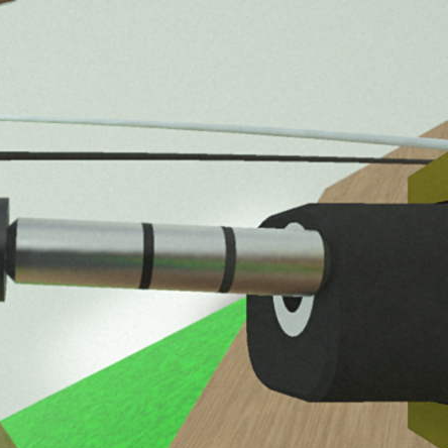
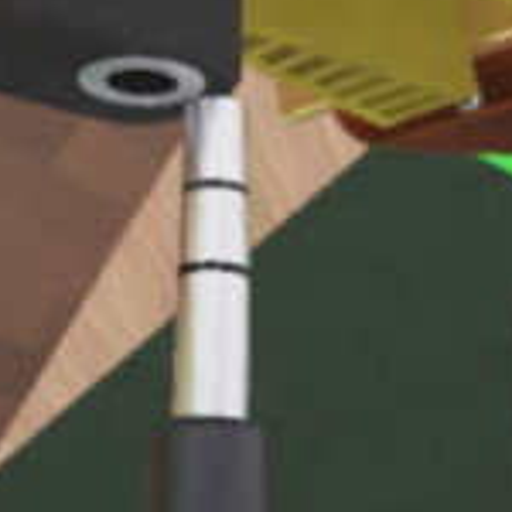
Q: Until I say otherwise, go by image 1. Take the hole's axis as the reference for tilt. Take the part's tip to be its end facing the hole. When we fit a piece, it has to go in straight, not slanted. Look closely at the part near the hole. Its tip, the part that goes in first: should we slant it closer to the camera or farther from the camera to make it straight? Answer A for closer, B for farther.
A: B
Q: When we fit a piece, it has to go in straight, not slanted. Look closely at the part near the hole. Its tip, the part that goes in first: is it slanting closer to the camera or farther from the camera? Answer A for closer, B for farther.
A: A
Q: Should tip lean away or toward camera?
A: away
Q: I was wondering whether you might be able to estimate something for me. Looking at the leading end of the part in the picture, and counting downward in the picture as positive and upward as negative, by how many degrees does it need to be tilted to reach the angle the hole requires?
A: -2°
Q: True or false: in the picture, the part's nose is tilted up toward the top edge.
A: False
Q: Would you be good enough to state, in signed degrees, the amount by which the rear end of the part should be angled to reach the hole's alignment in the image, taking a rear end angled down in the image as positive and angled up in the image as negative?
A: +2°
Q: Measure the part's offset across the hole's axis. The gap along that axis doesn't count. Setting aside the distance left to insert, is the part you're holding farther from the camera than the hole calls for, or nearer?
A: Nearer
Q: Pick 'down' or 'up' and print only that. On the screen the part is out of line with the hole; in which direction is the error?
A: up
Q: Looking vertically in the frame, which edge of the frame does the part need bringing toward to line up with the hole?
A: The bottom edge
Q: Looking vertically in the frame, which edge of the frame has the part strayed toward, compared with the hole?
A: The top edge
